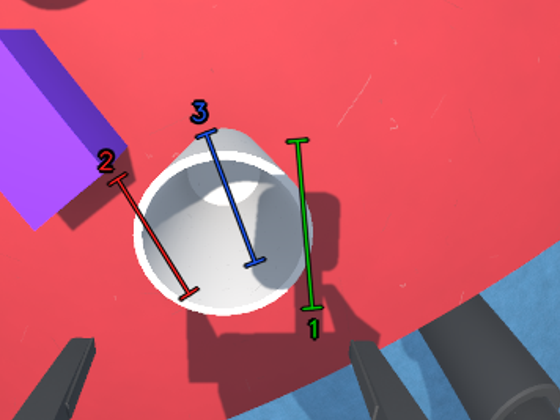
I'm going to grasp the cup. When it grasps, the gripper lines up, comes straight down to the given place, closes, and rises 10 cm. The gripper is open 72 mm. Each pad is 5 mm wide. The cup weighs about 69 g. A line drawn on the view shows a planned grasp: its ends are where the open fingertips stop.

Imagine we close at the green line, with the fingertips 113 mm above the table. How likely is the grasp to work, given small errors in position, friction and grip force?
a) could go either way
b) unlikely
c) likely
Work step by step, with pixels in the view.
Open fingertips: [297, 140] and [312, 308]
Way in: clear.
Between the pads: nothing. They close 7 mm short of it.
Answer: b
